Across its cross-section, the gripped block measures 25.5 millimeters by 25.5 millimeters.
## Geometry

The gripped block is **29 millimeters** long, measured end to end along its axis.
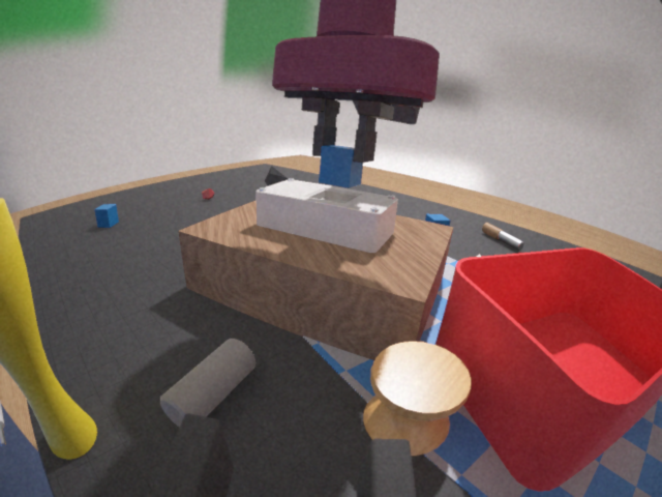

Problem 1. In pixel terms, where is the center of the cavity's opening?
(333, 194)
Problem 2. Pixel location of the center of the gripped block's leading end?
(340, 183)
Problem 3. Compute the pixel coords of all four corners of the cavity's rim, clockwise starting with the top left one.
(306, 195), (325, 188), (359, 194), (343, 202)
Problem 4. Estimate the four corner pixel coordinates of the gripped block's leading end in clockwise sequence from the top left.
(319, 183), (333, 179), (360, 184), (348, 188)
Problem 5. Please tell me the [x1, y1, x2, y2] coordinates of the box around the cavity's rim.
[306, 188, 359, 202]
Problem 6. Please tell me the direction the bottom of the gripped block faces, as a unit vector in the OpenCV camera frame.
[-0.09, 0.93, 0.36]
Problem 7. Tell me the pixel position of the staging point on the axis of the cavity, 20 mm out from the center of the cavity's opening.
(335, 171)
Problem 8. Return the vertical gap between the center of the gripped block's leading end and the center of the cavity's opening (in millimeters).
12 mm
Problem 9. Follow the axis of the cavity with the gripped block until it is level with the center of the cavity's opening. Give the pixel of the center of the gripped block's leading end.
(339, 198)
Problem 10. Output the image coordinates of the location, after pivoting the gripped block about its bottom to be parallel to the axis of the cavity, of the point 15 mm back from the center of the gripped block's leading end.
(341, 165)
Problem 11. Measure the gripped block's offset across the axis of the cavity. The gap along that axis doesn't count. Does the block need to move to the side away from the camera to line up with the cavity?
Yes
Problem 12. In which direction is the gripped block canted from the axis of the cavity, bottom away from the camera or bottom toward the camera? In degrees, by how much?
toward, 3 degrees
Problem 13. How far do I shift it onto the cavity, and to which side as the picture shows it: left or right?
5 mm to the left
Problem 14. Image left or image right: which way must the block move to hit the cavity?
Image left
